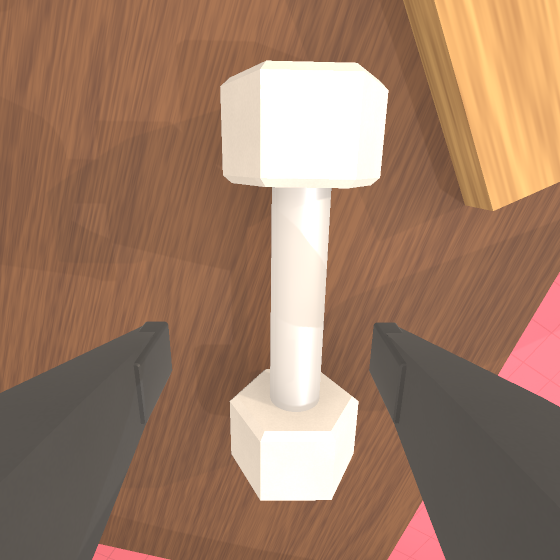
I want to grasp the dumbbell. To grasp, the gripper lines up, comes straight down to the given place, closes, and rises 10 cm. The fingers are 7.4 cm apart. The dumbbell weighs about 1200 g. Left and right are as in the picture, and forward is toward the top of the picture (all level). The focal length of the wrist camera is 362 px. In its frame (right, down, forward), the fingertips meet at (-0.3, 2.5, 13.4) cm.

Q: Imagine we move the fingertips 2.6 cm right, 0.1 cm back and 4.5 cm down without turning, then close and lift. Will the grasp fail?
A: No
